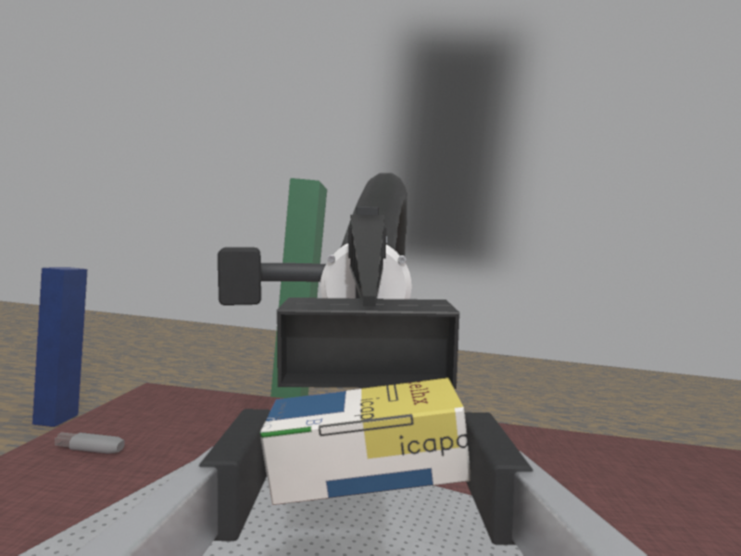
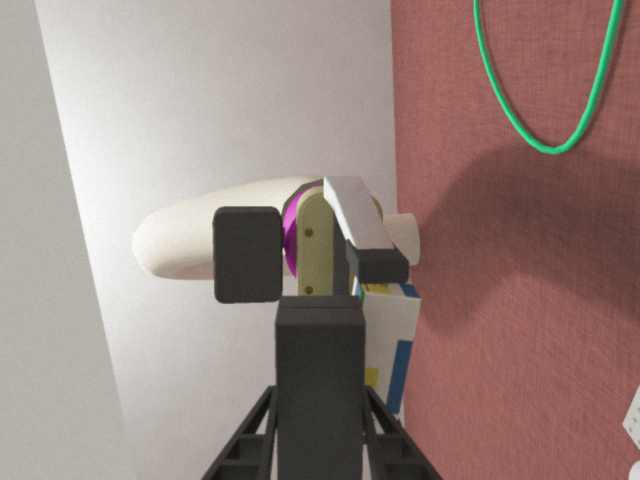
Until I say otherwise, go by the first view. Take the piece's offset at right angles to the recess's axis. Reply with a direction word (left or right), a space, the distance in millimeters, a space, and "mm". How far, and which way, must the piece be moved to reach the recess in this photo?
right 1.0 mm
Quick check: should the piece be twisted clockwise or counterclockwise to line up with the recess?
clockwise
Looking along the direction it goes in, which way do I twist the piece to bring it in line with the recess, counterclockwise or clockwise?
Twist it 8° clockwise.
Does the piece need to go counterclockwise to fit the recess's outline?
No
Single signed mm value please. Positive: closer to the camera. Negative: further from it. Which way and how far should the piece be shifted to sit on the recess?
19.7
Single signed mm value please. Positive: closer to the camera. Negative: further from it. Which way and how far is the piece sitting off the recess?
-19.7
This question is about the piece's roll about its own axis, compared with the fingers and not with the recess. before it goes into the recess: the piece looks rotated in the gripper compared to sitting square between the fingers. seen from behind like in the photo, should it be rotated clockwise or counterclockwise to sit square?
clockwise
